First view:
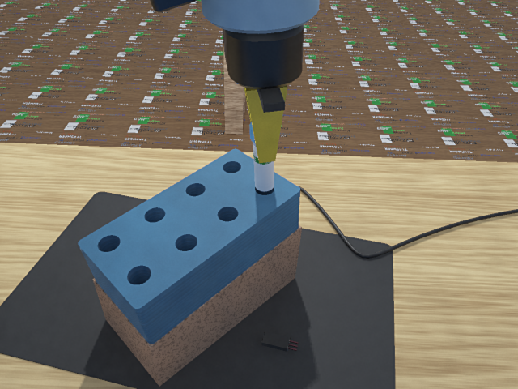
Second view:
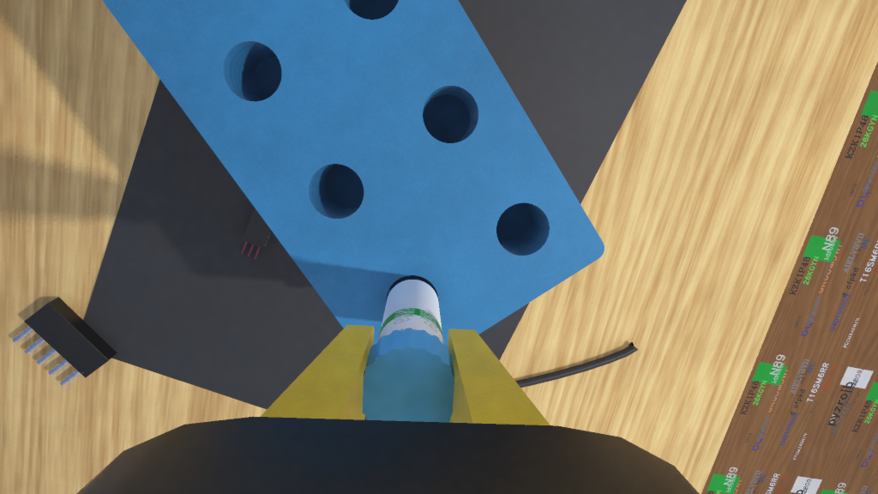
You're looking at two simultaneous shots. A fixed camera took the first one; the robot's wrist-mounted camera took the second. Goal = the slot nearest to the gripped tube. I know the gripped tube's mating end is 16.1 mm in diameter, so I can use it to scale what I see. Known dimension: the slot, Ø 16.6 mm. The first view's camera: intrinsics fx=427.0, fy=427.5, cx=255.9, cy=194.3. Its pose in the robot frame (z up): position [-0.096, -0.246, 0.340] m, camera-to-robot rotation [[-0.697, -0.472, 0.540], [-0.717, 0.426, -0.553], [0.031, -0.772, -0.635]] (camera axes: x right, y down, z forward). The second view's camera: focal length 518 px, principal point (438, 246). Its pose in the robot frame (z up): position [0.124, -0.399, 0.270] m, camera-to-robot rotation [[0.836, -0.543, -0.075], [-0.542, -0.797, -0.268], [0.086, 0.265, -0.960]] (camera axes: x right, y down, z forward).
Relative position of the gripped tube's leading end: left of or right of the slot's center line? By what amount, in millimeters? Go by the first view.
0.0 mm

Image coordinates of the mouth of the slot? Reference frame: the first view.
(264, 188)

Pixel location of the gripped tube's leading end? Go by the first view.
(264, 185)

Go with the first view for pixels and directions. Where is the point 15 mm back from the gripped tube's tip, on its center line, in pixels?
(264, 172)

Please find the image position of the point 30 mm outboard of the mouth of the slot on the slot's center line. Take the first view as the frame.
(263, 160)

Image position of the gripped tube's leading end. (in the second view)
(412, 303)

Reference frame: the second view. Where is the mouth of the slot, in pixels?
(412, 300)

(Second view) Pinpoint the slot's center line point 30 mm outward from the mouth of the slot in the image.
(410, 334)

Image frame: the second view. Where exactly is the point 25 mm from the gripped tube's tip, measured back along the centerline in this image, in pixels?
(411, 331)

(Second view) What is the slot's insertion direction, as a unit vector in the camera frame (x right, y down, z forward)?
[-0.04, -0.19, 0.98]

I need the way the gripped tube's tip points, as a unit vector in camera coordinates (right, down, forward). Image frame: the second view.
[-0.04, -0.19, 0.98]

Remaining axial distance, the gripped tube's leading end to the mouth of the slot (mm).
3.0 mm

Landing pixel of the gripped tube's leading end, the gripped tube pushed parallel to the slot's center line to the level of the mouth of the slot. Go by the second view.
(412, 300)

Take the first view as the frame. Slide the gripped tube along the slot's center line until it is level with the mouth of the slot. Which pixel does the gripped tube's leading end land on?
(264, 188)
